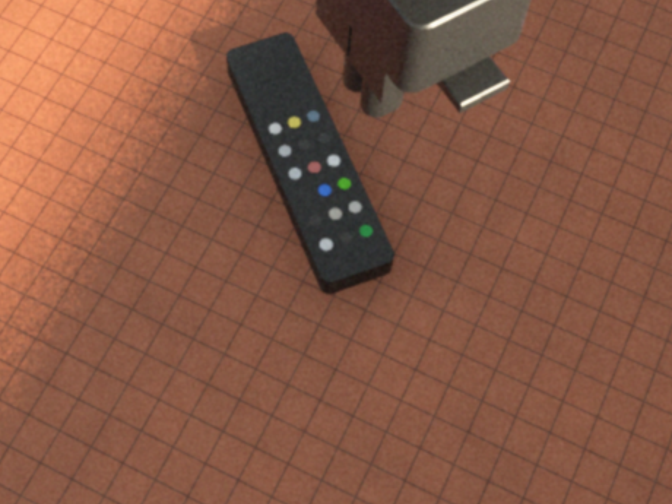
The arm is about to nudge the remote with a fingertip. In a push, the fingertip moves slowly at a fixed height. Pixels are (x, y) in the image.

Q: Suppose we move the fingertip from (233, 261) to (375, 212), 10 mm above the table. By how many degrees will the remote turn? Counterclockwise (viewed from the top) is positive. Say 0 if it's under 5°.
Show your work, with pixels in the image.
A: In the image, it goes mostly right.
The center of mass is at (306, 157).
The push's line passes below the center of mass.
Pushing right, below the center of mass, turns it counterclockwise.
Answer: 32
